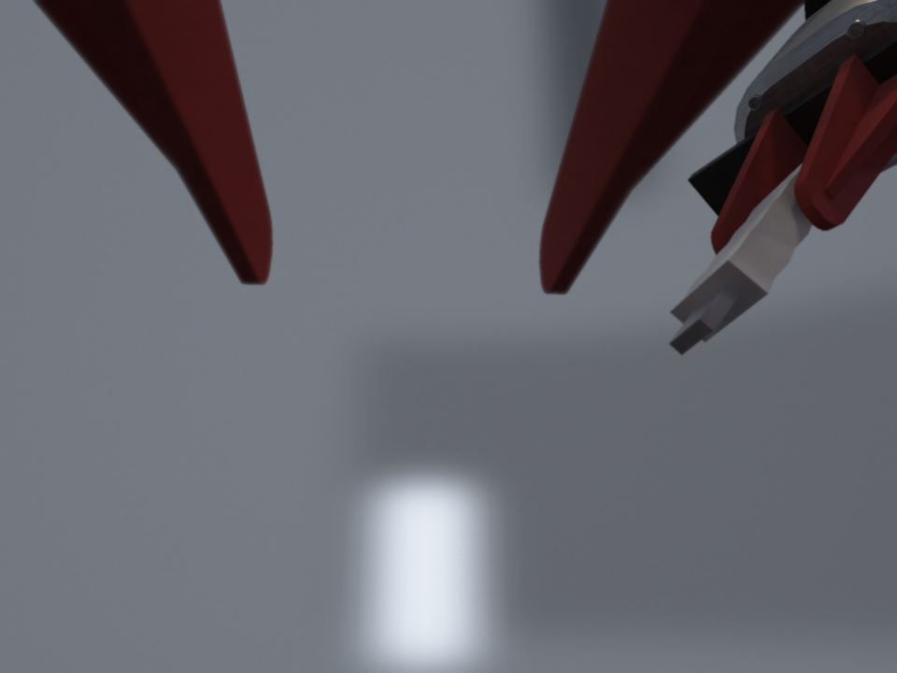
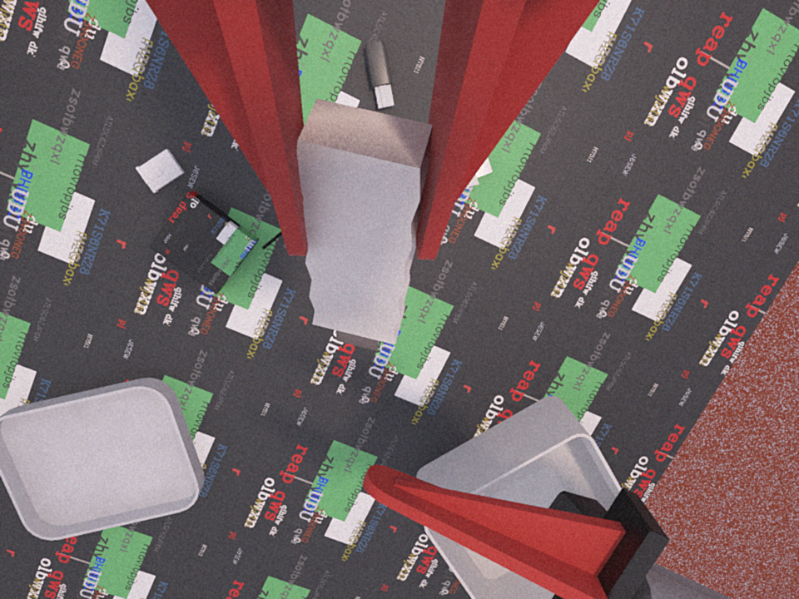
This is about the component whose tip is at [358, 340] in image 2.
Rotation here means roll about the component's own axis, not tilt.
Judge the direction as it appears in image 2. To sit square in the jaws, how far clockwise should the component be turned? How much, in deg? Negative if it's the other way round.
-13.8
